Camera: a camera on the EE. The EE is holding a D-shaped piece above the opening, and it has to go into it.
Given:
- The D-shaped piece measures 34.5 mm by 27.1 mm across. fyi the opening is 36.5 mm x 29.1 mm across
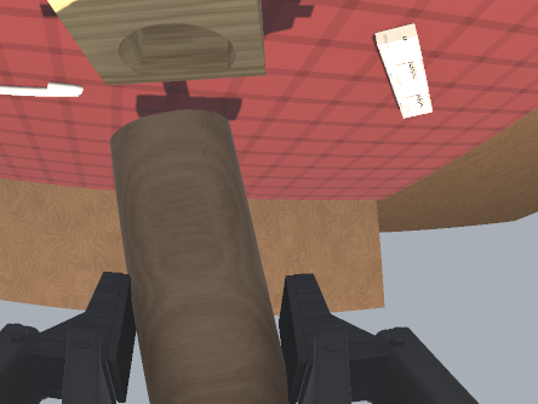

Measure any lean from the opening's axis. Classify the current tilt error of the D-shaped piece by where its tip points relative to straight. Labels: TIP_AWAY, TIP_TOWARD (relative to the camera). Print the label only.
TIP_AWAY
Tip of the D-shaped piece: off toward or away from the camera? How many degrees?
Away, 2°
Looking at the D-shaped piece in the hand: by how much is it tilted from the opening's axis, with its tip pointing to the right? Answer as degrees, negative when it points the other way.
-11
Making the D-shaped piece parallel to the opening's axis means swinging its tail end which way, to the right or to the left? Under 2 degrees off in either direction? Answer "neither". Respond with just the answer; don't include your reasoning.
Left
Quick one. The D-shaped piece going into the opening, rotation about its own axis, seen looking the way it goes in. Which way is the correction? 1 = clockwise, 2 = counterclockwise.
2
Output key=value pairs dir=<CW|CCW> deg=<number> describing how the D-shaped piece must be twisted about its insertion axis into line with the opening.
dir=CCW deg=9
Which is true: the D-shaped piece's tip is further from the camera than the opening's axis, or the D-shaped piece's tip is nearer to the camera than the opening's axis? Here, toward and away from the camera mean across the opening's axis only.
Nearer
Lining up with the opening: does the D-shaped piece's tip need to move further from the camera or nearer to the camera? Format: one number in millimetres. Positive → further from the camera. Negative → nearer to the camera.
1
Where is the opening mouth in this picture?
[176, 55]
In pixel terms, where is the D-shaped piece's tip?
[170, 136]
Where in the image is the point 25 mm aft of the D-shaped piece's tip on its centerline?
[185, 221]
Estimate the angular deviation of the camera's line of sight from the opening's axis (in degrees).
60
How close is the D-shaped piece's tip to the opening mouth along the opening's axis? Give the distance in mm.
27 mm
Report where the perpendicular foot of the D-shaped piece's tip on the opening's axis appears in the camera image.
[173, 138]
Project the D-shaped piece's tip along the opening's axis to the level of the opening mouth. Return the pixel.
[174, 53]
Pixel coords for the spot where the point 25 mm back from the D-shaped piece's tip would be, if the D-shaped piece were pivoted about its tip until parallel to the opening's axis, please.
[167, 223]
